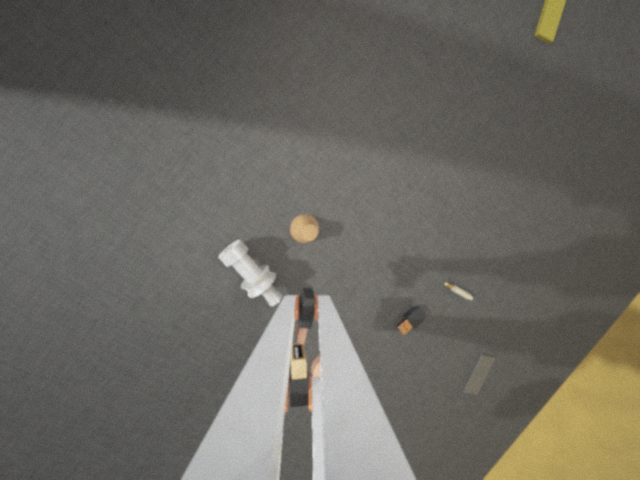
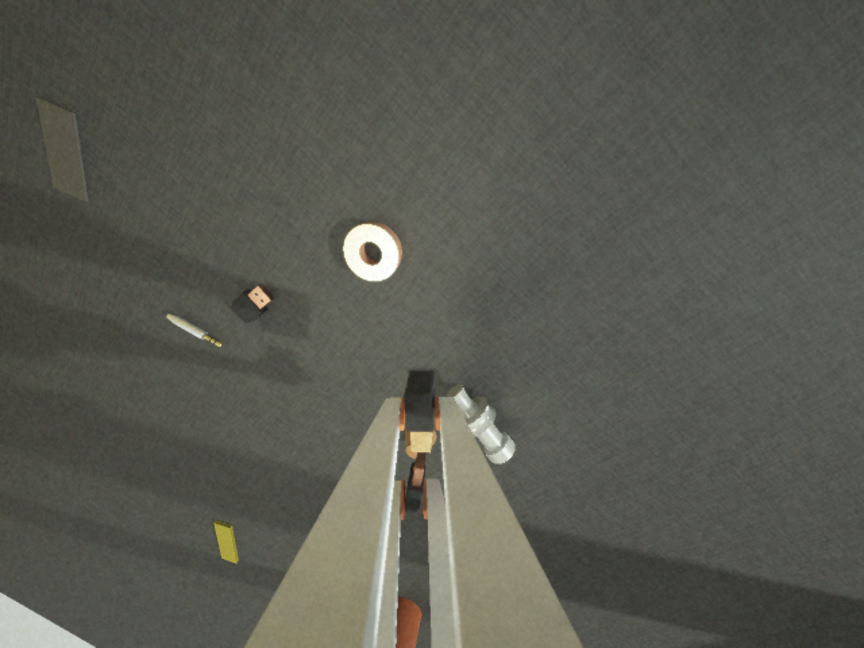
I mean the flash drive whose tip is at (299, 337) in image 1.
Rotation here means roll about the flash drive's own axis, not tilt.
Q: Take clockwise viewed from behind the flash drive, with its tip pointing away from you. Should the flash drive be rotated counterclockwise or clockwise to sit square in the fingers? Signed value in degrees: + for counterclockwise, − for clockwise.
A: -7
